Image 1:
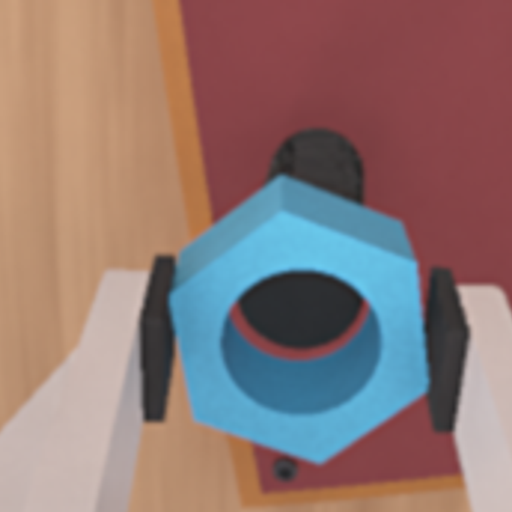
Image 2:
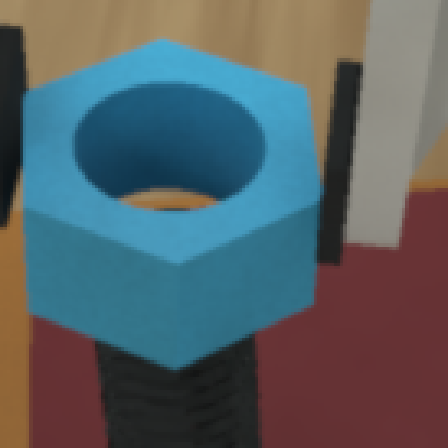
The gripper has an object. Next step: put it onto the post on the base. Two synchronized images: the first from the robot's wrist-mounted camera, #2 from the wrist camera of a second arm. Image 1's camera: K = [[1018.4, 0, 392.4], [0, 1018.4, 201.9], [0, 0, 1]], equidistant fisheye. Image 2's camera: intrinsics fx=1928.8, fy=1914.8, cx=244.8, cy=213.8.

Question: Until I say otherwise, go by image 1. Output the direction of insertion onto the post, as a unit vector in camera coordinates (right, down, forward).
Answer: [-0.03, -0.30, 0.95]

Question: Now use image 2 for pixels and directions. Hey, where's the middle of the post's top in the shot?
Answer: (168, 261)

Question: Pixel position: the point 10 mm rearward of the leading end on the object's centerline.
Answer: (169, 174)

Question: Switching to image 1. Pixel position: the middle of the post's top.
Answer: (299, 292)

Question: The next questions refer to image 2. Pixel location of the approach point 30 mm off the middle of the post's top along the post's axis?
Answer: (145, 8)

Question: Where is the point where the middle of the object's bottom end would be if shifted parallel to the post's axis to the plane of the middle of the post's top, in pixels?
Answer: (168, 260)

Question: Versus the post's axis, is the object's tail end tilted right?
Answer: yes

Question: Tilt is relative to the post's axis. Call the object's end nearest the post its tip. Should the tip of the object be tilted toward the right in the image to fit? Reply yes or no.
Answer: yes

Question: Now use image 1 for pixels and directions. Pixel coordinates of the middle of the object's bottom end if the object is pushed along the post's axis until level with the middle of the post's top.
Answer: (299, 291)

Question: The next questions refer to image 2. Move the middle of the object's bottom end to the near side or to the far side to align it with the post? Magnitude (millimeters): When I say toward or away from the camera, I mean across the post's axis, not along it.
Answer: near side, 0.1 mm

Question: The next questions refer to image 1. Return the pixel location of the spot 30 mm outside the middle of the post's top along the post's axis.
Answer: (281, 418)

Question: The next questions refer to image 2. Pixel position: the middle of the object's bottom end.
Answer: (167, 252)

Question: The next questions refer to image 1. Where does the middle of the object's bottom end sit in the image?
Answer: (298, 295)
